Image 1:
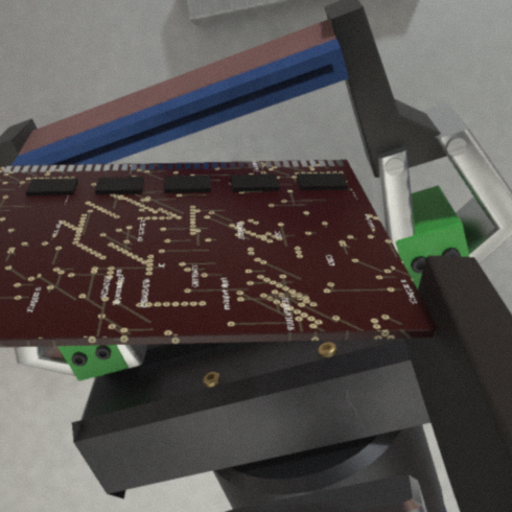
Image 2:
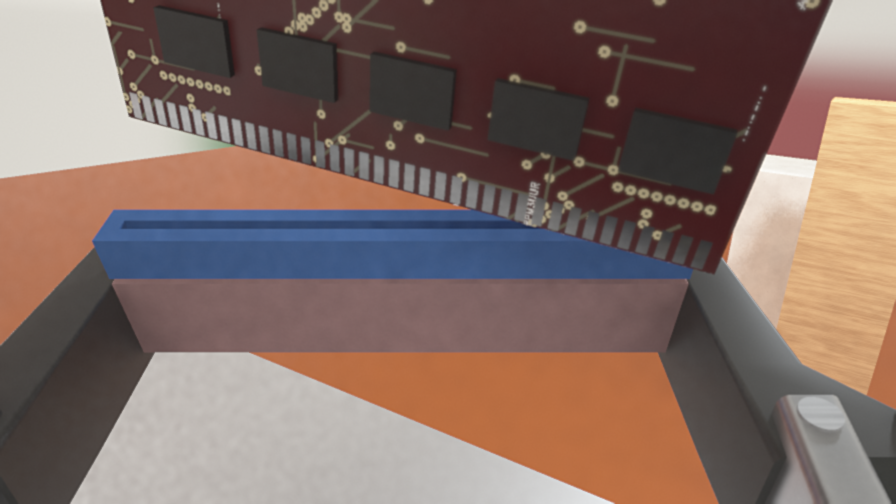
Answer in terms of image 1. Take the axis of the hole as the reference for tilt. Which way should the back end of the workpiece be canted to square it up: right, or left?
It should be canted left.

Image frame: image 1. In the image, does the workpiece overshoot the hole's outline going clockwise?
Yes.

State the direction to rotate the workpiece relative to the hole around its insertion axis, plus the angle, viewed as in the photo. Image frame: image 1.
counterclockwise, 21°

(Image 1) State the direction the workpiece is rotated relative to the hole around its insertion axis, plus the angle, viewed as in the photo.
clockwise, 21°

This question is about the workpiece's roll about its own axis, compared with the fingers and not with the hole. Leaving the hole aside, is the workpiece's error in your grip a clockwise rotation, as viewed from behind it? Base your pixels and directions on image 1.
No

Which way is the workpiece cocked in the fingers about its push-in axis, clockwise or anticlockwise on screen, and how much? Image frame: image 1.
anticlockwise, 2°

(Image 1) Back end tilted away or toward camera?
toward

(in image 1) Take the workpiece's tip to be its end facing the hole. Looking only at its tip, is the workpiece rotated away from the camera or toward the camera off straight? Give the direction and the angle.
Away from the camera, 5°

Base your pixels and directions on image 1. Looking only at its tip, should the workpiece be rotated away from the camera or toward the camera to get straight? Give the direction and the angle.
Toward the camera, 5°

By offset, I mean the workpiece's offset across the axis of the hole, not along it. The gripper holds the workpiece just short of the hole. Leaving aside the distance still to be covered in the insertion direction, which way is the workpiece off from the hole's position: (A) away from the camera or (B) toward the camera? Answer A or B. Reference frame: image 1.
A

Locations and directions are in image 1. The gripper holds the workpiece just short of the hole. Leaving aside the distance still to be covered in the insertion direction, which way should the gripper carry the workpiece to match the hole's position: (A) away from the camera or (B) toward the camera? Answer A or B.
B

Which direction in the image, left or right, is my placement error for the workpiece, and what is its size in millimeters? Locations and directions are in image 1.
Right, 2.6 mm
